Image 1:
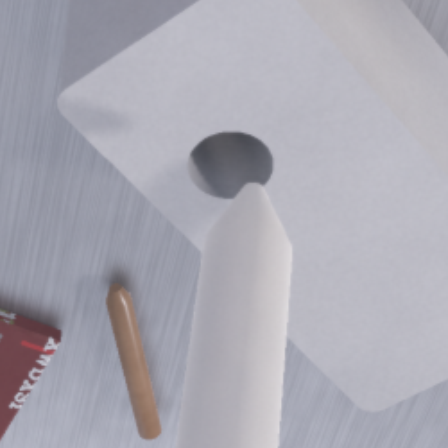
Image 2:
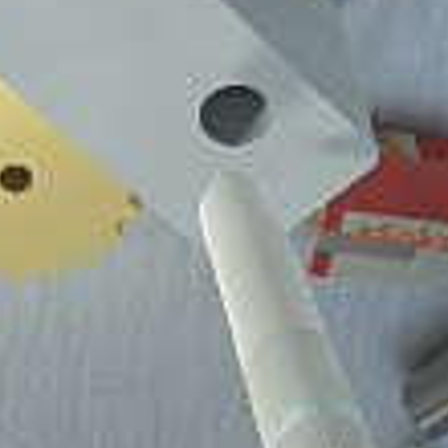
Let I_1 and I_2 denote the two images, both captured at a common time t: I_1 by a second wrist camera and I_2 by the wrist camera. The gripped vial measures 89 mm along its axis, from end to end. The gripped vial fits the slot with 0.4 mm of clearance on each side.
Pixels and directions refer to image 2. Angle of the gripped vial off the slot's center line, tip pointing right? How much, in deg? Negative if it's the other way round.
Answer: -7

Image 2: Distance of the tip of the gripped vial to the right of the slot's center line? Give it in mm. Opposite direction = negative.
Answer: -2.2

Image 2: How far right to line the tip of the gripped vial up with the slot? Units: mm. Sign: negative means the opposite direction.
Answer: 2.2

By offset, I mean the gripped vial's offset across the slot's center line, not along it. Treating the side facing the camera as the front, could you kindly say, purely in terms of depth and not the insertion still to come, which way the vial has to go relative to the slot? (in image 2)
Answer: Toward the front

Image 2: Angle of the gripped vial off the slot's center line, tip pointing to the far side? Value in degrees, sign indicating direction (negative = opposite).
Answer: 8

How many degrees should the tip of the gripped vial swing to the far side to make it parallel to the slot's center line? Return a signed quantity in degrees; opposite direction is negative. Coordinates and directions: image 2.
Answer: -8
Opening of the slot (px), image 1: (230,165)
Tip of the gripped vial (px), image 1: (253,189)
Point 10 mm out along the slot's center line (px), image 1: (234,217)
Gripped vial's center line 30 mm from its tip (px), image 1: (231,405)
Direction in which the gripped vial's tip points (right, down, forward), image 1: [0.19, -0.66, 0.73]
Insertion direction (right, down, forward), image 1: [0.07, -0.55, 0.83]
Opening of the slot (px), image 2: (235,115)
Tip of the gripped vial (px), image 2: (225,176)
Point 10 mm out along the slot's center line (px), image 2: (238,155)
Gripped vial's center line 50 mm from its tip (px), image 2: (302,403)
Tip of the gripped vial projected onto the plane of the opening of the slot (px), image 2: (222,138)
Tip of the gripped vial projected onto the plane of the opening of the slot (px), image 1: (249,141)
